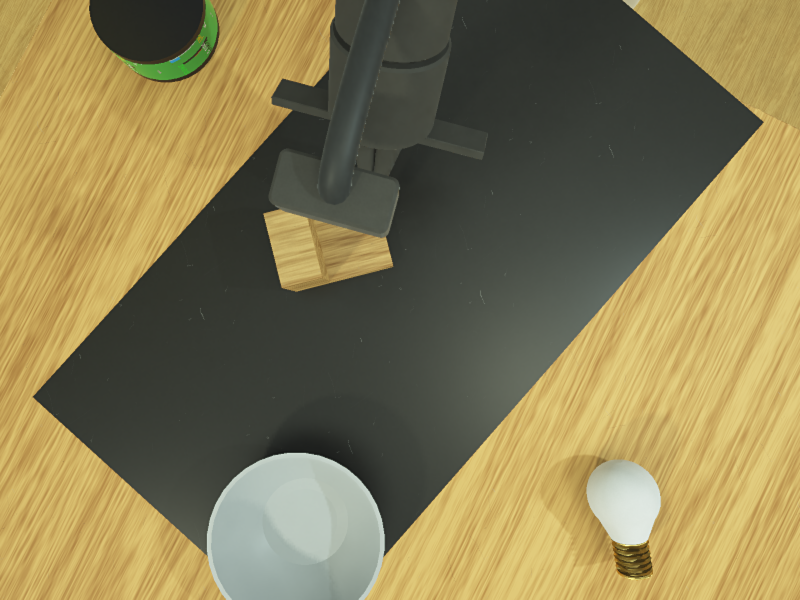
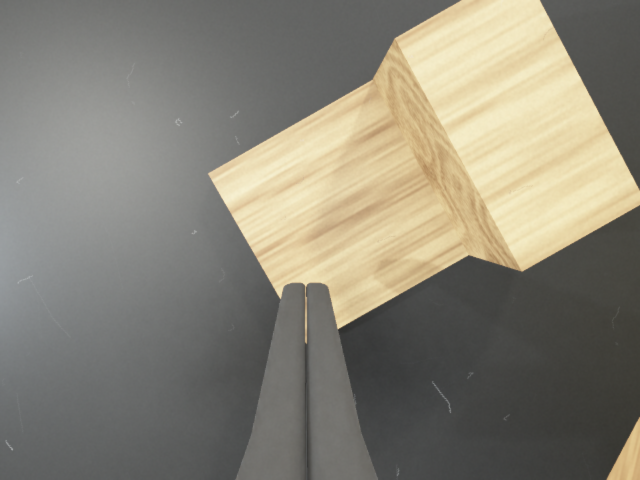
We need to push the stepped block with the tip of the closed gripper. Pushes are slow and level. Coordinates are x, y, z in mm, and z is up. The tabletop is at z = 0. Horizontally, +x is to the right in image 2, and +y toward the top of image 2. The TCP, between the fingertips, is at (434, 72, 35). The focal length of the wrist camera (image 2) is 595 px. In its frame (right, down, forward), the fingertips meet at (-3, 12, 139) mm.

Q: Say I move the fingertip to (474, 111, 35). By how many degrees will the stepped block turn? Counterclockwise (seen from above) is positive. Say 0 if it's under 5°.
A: 0
